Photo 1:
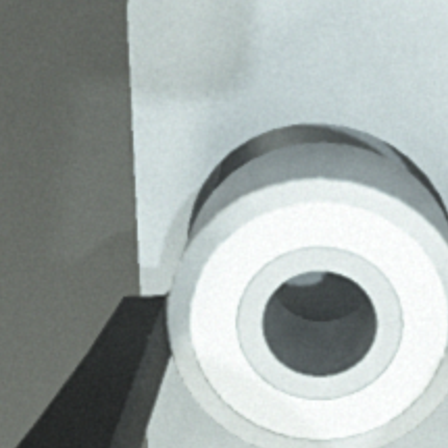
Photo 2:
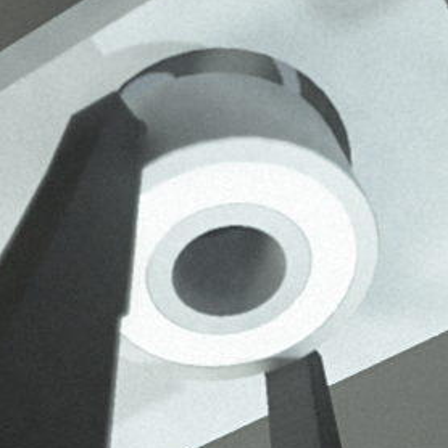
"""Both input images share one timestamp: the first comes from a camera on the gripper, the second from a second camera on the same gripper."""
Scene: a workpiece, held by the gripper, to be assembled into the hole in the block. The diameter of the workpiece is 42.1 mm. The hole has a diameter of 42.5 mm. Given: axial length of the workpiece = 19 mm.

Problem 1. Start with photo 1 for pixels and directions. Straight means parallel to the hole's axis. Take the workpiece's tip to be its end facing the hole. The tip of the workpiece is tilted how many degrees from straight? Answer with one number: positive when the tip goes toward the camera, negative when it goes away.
-4°
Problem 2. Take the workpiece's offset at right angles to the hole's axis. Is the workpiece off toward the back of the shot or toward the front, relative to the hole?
Toward the back
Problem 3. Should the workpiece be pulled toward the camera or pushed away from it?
pulled
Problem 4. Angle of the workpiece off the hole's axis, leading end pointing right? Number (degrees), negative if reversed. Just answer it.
-6
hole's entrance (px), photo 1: (320, 253)
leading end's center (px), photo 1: (321, 273)
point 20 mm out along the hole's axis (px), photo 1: (299, 307)
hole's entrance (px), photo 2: (217, 176)
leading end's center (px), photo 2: (209, 196)
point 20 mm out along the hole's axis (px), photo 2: (226, 243)
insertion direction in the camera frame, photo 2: [-0.03, -0.47, 0.88]
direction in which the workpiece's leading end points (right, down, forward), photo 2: [-0.13, -0.54, 0.83]
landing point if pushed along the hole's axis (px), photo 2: (208, 186)
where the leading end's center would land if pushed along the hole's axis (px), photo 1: (324, 265)
